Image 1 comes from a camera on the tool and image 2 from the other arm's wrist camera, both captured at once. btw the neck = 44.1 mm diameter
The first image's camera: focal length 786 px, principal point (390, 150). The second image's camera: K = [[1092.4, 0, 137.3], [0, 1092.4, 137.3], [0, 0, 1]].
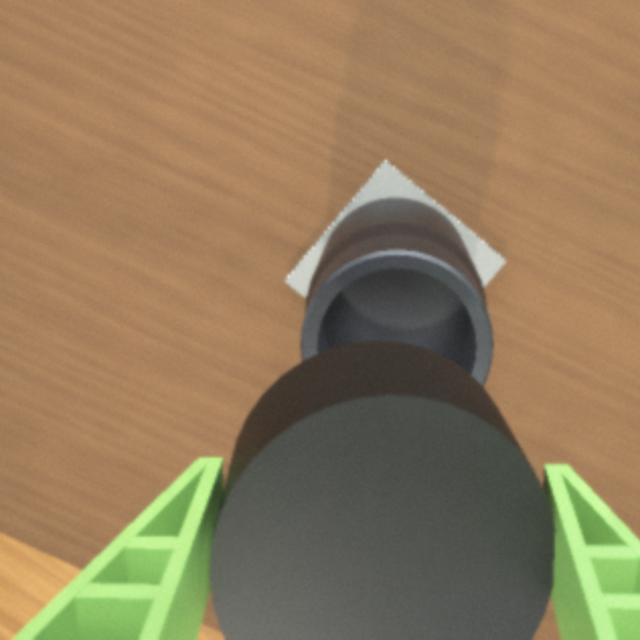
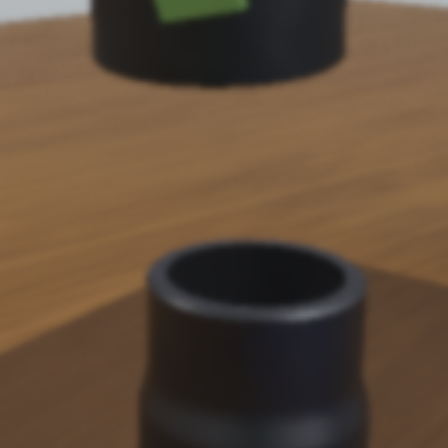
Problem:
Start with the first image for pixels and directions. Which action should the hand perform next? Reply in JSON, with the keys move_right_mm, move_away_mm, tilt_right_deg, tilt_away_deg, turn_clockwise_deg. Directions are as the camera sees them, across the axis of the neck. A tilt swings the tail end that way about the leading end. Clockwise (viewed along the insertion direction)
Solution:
{"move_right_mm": 4.1, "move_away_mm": -8.9, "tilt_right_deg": -6, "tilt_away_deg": 0, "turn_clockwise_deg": 0}
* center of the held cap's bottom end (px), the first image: (374, 480)
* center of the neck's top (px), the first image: (396, 346)
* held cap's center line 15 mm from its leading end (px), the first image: (381, 528)
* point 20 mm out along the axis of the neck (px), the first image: (397, 379)
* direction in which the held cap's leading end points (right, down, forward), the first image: [-0.10, -0.08, 0.99]
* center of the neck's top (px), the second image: (255, 273)
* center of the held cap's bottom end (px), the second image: (217, 53)
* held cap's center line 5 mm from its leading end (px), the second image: (217, 28)
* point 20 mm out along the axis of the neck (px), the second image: (257, 176)
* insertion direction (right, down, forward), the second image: [0.01, 0.97, 0.24]
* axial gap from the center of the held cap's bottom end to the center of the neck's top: 43.5 mm
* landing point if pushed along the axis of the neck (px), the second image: (215, 262)
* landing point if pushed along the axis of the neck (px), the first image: (378, 384)
